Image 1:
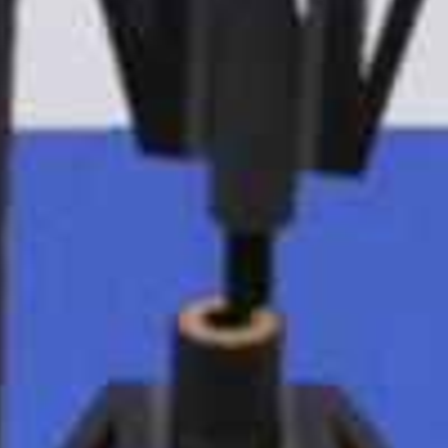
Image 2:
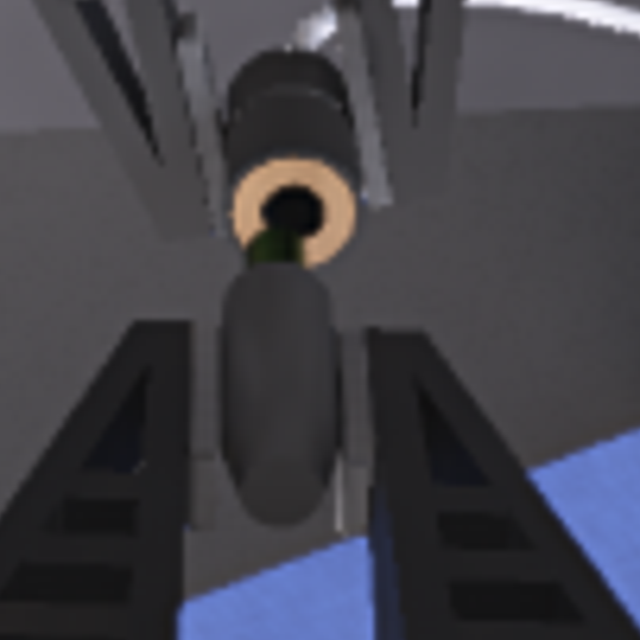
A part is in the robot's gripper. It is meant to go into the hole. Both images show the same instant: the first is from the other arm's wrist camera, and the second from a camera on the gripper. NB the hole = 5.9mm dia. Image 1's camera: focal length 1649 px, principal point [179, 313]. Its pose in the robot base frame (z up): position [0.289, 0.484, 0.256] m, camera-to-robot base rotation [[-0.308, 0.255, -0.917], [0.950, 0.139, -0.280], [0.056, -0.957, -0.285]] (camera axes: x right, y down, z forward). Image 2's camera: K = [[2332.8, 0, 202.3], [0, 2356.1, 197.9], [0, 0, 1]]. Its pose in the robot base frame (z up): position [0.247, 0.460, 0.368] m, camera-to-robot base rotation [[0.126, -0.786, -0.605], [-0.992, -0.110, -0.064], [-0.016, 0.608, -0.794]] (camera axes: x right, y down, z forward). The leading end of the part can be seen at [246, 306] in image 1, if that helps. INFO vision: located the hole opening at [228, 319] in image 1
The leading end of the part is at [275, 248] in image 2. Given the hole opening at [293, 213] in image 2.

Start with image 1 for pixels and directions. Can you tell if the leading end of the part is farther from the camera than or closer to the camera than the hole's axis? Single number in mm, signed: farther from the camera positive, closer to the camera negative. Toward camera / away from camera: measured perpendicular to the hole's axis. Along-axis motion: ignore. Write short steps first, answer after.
Image 1: leading end at [246, 306], hole at [228, 319]
Image 2: leading end at [275, 248], hole at [293, 213]
Let g be the gap along the axis, d the offset away from image 1's camera, and s the offset to the right in image 1
s ≈ 2.0 mm
In image 1 it looks 1.6 mm out along the axis: 0.89 g + 0.46 d = 1.6
In image 2 it looks 3.1 mm out along the axis: 0.46 g + 0.89 d + 0.08 s = 3.1
Solving: g = 0.1 mm, d = 3.2 mm
=> 3.2
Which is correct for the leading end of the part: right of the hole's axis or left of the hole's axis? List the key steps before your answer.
Leading end at [246, 306], hole at [228, 319]
Gap along the axis ≈ 0.2 mm
Pushed straight in, it lands at [246, 307]
Its miss has a component of 18.3 px right
Scale that way ≈ 9.09 px/mm
Offset = 18.3 / 9.09 = 2.0 mm
=> Right
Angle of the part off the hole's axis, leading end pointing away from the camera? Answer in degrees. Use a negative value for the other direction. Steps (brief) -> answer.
If it were straight, the part would be seen about 63° from end-on
It's seen about 63° from end-on
Its rear end leans 63 - 63 = 0°
=> 0
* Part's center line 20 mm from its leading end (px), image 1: [254, 136]
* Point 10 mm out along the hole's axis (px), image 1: [231, 236]
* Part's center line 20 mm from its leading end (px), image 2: [278, 365]
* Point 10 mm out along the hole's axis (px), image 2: [295, 267]
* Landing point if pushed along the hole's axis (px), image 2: [275, 248]
